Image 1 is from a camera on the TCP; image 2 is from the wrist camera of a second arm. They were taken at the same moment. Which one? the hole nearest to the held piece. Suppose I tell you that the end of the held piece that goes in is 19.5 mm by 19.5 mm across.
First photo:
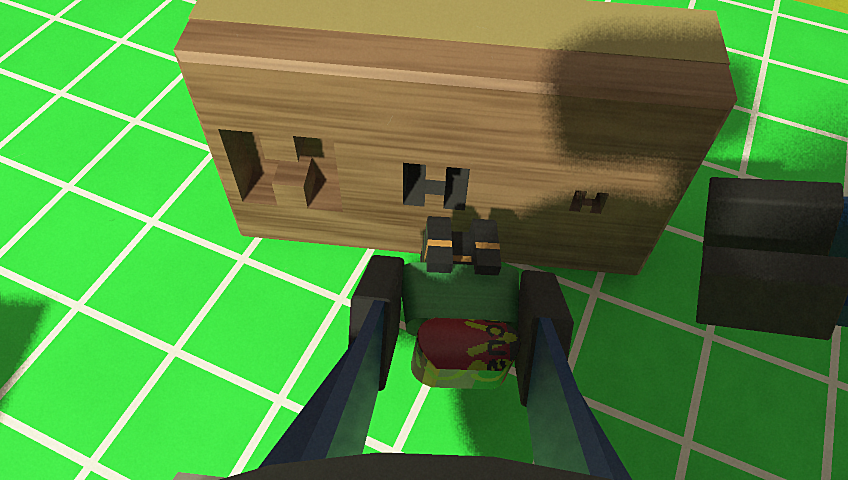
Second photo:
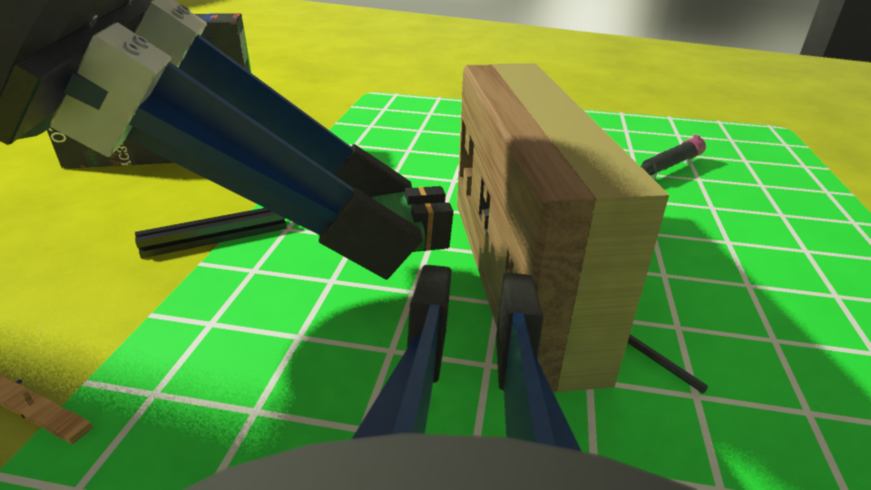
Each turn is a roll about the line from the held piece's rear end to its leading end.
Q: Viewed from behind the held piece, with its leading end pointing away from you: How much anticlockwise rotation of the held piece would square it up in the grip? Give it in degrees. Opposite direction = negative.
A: +4.9
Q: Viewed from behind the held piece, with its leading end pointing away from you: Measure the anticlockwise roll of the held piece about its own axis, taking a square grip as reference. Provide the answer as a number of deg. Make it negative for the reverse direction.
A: -4.9
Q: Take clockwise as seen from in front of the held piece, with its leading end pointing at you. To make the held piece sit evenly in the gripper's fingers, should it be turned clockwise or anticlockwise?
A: Clockwise
